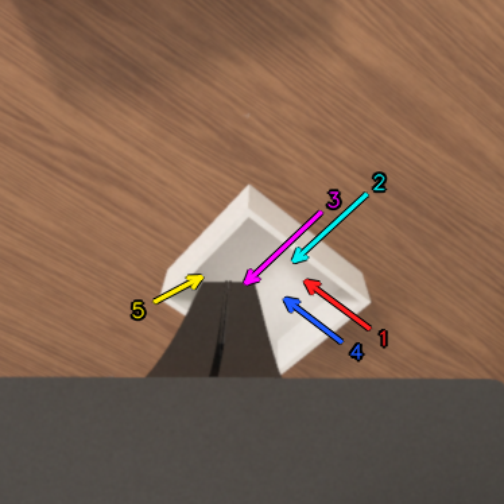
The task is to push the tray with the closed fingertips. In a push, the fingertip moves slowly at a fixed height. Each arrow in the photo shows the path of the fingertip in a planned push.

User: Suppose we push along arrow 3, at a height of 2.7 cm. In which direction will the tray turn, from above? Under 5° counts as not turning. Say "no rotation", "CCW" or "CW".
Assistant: CCW
